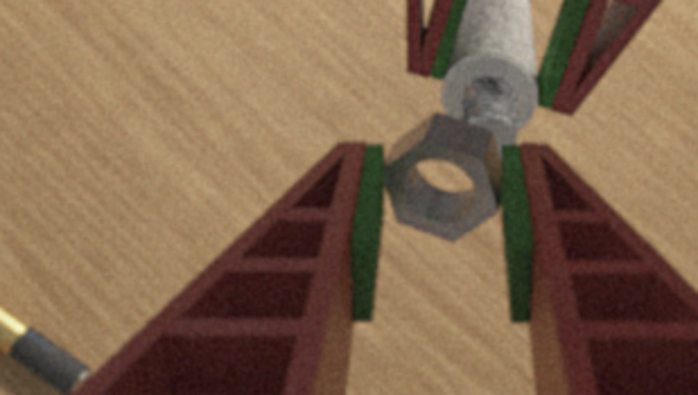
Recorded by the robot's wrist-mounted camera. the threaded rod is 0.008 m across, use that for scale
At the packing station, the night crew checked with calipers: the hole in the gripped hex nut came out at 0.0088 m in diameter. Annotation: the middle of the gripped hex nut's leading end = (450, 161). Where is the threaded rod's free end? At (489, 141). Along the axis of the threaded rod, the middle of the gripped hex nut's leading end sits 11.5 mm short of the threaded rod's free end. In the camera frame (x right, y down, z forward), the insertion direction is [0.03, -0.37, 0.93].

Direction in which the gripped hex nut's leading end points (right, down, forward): [0.20, -0.42, 0.88]
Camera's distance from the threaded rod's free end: 14.7 cm
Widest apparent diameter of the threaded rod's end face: 57 px
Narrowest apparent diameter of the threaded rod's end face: 50 px
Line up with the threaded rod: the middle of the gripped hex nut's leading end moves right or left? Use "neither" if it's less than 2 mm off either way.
Right
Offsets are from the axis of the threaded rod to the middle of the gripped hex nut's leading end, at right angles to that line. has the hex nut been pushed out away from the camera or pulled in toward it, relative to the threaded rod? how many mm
pulled in toward the camera, 3 mm
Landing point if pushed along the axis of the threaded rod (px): (453, 119)
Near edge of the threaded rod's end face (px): (490, 116)
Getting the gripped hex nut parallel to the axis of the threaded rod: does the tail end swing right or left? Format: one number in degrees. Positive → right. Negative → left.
10
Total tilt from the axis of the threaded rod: 11 degrees
